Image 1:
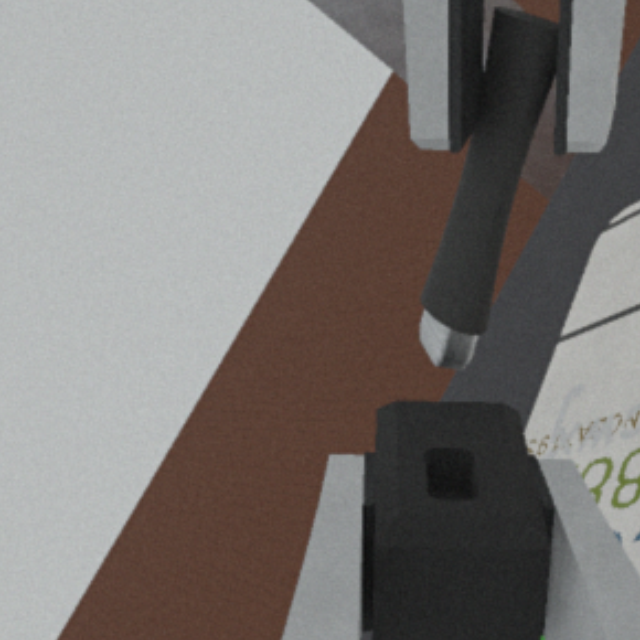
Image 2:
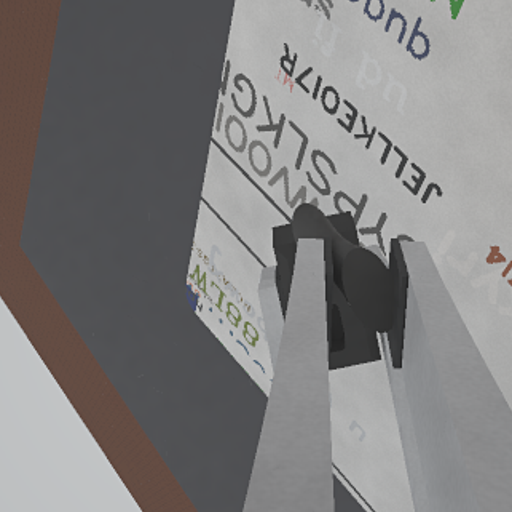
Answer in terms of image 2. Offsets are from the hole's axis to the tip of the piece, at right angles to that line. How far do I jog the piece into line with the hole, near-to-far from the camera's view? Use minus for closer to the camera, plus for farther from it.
+24.4 mm
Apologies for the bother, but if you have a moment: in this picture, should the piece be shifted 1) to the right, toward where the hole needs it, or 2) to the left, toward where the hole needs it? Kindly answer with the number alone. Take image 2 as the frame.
1
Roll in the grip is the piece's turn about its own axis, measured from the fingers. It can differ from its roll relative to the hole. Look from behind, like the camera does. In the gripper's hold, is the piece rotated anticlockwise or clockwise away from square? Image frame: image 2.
It's rotated anticlockwise by 25 degrees.
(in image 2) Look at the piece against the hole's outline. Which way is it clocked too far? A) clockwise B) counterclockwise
B
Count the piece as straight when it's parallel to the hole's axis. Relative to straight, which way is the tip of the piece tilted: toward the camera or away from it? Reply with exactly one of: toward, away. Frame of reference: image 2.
away
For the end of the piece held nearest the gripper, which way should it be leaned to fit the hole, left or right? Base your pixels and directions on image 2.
left
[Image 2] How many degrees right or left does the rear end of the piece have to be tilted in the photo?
12° left.
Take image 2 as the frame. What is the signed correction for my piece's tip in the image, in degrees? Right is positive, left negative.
12°
